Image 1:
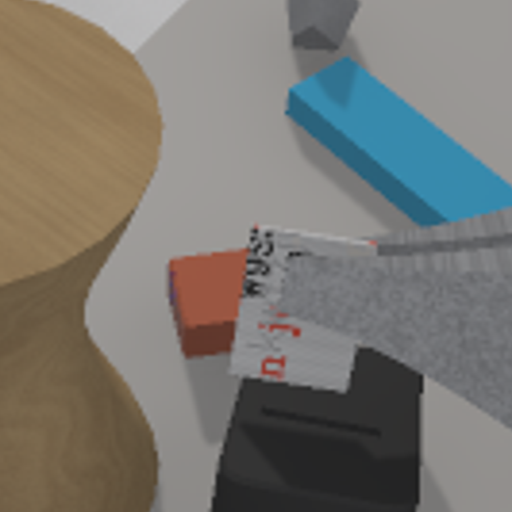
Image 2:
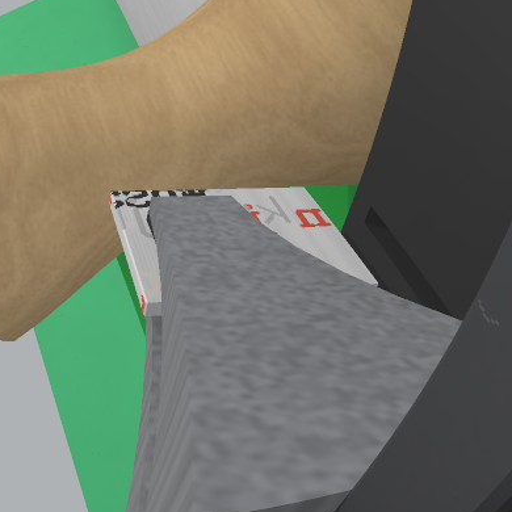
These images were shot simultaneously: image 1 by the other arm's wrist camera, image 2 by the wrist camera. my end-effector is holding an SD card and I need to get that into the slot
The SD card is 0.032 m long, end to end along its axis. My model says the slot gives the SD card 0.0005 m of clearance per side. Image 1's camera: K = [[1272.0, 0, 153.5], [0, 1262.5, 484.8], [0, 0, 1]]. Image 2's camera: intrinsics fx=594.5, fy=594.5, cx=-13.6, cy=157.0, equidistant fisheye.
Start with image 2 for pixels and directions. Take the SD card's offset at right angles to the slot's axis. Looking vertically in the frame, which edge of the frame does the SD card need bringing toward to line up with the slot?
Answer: The bottom edge

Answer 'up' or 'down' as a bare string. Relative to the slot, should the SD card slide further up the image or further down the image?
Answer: down

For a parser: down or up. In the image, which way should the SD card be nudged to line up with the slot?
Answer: down

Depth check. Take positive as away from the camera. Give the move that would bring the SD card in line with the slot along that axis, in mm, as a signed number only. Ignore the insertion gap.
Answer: -6

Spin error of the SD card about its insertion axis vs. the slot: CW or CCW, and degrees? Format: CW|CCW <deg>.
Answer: CCW 3

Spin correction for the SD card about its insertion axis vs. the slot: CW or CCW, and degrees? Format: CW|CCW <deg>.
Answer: CW 3
